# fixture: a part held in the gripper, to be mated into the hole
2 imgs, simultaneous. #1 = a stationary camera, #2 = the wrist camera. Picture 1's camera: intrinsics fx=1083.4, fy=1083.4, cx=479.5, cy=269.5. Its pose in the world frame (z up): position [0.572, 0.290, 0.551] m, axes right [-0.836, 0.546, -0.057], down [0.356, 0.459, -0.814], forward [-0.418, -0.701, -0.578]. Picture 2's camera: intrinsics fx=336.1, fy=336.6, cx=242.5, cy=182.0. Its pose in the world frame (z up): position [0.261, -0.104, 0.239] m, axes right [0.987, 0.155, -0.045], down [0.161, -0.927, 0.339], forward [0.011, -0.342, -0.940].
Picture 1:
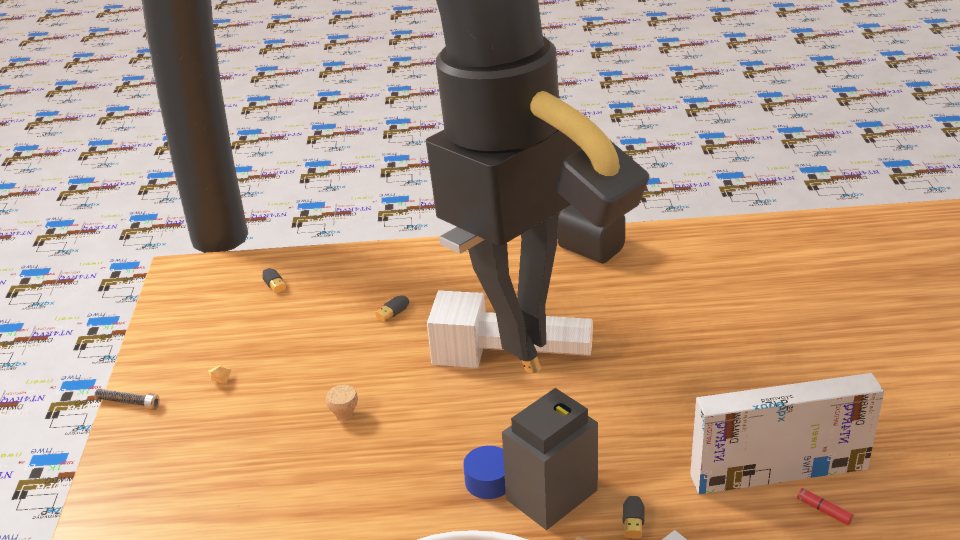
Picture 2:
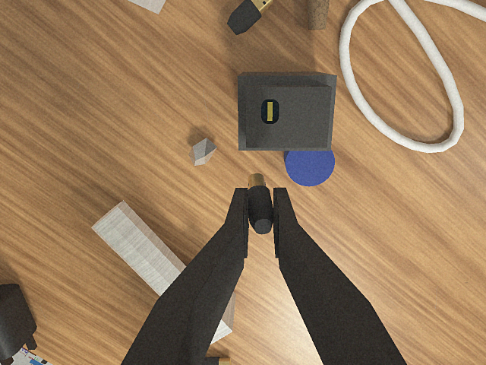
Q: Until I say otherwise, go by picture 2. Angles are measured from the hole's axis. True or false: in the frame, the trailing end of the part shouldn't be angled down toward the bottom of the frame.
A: True
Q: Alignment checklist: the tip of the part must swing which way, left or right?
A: right
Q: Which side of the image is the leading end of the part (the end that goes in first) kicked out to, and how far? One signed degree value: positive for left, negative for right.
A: 7°
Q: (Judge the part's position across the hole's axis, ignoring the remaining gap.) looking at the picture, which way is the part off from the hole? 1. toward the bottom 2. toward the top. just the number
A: 1
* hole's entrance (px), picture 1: [562, 409]
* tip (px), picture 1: [533, 369]
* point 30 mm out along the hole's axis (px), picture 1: [561, 373]
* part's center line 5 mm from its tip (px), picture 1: [530, 363]
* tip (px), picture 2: [255, 182]
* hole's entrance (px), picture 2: [270, 111]
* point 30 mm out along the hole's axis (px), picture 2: [272, 122]
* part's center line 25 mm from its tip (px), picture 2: [261, 218]
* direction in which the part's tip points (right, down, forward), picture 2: [-0.07, -0.62, 0.78]
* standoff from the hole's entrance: 10.2 mm
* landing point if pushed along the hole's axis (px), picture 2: [256, 175]
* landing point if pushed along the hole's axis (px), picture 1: [533, 381]
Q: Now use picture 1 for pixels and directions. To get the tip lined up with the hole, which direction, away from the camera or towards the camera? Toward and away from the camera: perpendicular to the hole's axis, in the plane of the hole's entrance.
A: towards
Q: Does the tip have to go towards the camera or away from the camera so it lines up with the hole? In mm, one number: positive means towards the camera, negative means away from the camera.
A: +27.8
